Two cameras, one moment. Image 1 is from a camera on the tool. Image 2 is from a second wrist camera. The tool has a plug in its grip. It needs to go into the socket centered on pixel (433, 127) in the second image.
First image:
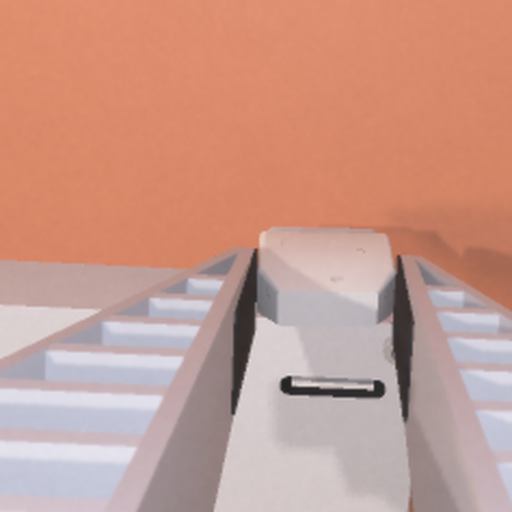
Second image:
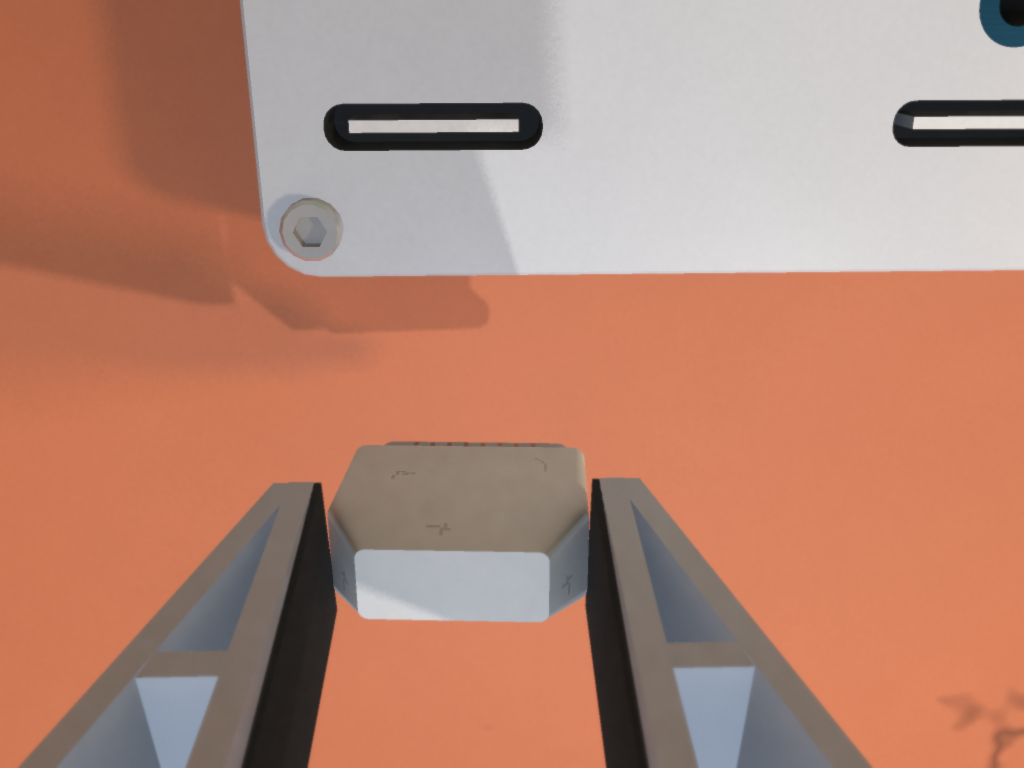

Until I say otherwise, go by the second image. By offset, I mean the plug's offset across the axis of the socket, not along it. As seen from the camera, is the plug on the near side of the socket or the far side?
far

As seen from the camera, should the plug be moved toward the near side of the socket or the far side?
near

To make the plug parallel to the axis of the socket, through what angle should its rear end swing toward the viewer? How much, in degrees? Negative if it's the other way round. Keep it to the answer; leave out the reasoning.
-1.0

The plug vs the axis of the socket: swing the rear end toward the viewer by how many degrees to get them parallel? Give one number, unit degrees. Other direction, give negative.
-1.0

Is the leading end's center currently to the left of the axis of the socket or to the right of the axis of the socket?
right

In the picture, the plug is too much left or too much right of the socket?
Too much right

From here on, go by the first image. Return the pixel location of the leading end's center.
[322, 236]

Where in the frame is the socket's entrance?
[332, 387]

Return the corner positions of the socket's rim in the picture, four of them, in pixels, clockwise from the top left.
[280, 375], [386, 380], [384, 399], [279, 394]

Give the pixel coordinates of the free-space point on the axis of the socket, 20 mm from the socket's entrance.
[330, 446]

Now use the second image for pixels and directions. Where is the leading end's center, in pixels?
[475, 458]

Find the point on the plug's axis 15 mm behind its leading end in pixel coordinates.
[464, 519]

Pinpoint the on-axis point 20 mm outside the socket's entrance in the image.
[421, 153]

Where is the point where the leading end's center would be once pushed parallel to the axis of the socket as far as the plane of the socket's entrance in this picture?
[475, 446]

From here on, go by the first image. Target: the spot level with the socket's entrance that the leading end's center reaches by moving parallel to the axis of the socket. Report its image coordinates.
[322, 230]
